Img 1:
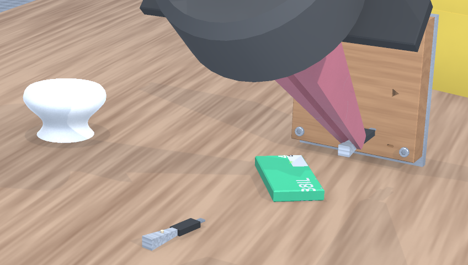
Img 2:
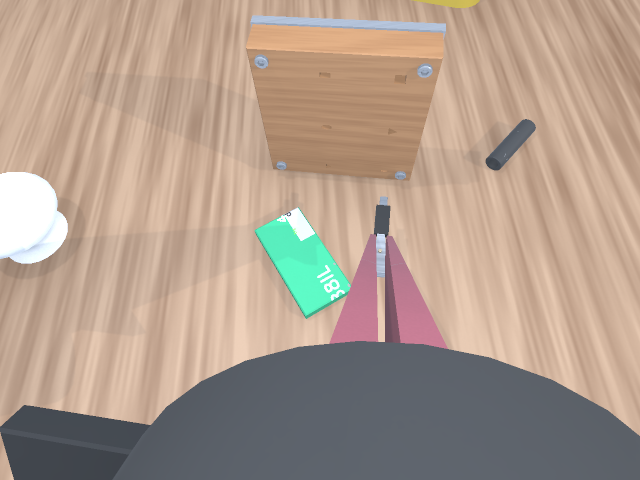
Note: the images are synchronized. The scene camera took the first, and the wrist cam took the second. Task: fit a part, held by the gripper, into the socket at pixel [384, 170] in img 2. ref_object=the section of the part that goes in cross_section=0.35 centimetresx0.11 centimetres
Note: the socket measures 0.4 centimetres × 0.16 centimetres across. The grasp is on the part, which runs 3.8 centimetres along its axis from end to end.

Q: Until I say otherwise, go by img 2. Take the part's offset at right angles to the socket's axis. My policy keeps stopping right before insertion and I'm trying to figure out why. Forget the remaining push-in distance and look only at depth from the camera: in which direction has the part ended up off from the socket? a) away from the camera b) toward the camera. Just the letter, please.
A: b

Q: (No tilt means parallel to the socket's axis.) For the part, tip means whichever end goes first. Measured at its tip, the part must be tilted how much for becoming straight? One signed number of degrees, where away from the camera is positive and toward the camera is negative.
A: +2°

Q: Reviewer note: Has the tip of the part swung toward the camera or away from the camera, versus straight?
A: The tip has swung 2° toward the camera.
